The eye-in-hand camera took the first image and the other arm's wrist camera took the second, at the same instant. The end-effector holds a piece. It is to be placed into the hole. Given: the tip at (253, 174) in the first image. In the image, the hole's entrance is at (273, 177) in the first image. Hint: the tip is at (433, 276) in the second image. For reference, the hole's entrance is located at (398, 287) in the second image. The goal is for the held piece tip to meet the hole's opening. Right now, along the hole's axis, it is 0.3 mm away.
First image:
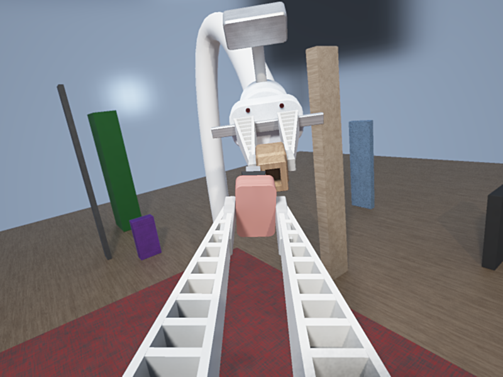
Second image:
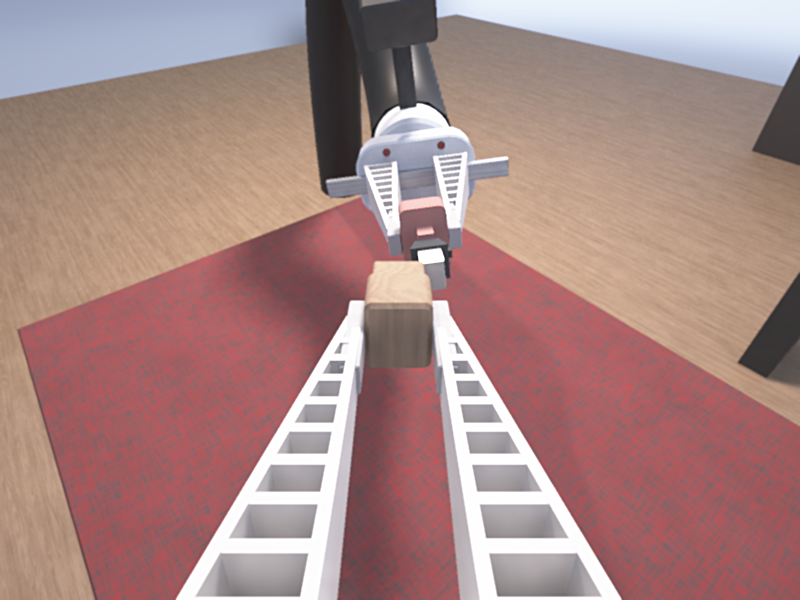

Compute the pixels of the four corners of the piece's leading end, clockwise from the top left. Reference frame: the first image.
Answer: (246, 166), (259, 166), (259, 182), (246, 182)

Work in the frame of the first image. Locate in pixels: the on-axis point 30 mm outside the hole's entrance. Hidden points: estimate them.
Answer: (276, 200)

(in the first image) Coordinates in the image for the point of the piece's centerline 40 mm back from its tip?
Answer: (255, 206)

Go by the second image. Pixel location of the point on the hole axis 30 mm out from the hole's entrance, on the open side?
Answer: (398, 254)

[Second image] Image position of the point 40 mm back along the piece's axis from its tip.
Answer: (424, 236)

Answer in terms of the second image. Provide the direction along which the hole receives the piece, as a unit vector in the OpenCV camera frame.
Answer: [0.00, 0.49, -0.87]

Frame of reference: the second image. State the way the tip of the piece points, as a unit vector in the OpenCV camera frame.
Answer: [0.04, 0.49, -0.87]

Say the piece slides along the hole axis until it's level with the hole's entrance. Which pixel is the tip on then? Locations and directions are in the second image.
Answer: (433, 276)

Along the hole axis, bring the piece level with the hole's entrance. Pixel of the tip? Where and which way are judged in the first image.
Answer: (253, 174)

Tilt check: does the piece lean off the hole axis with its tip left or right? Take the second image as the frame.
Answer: right

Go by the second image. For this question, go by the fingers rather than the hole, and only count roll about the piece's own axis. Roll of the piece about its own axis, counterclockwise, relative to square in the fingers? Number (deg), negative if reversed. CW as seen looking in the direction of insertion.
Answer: 0

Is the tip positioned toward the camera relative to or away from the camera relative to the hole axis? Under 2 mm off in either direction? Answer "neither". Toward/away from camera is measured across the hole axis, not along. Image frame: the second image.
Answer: toward

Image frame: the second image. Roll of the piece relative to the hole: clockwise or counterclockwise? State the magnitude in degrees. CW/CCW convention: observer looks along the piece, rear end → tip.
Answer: clockwise, 7°

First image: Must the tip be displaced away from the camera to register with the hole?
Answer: yes

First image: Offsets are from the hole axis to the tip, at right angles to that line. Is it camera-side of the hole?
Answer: Yes.
